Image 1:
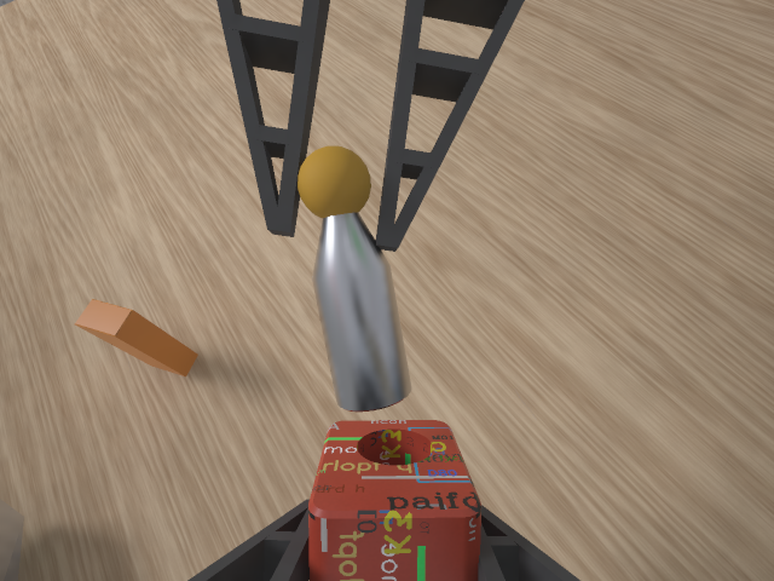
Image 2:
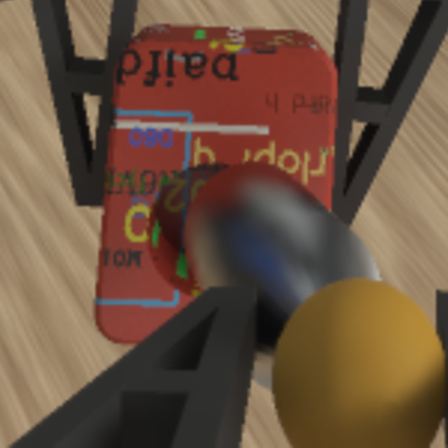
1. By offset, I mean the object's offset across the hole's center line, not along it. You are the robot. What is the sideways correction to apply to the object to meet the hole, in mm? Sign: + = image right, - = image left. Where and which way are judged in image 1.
+5 mm

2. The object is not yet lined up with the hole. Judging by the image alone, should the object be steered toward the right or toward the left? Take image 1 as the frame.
Toward the right

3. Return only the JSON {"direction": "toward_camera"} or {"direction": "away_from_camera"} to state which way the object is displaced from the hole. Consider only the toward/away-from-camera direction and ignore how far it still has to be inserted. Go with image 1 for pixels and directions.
{"direction": "toward_camera"}

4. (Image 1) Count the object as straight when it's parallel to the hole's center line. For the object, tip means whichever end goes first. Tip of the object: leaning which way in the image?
Right

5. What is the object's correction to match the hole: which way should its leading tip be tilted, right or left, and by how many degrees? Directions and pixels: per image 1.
Left, 10 degrees

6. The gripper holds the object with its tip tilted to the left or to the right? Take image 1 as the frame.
The tip is tilted to the right.
